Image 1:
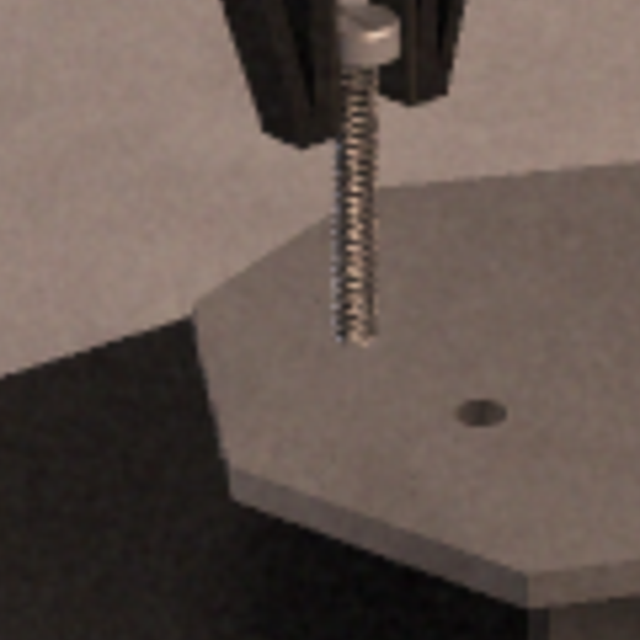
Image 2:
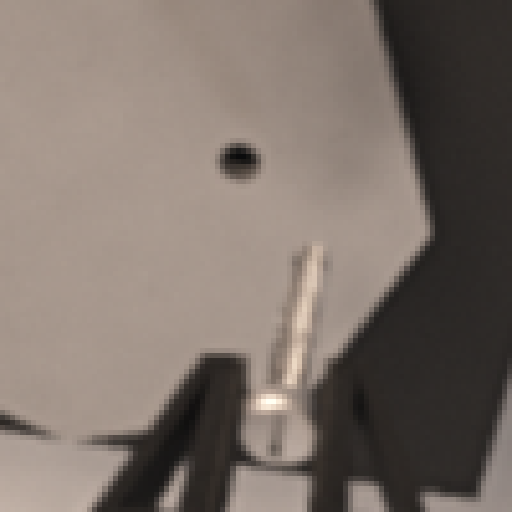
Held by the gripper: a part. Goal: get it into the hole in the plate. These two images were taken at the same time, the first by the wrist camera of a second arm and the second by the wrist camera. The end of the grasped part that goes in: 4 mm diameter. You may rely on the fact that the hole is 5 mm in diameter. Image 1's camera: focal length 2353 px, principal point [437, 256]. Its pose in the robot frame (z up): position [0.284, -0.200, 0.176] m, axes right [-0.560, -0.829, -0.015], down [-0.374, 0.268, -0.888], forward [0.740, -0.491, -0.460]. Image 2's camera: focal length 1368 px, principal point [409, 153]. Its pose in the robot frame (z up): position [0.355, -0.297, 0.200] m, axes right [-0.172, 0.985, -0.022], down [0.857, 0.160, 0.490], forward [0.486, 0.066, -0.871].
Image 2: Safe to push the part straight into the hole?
No. Shift the part 10.0 mm to the left and 5.1 mm nearer to the camera. Then guide it straight in.
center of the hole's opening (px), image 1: [480, 413]
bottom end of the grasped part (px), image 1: [355, 336]
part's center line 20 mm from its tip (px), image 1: [355, 135]
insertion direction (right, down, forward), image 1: [0.01, 0.89, 0.46]
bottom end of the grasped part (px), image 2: [310, 257]
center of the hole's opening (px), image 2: [240, 162]
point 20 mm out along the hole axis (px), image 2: [214, 259]
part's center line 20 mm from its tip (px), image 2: [290, 364]
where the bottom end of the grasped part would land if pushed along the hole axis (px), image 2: [317, 216]
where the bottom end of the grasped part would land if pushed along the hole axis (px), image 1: [358, 419]
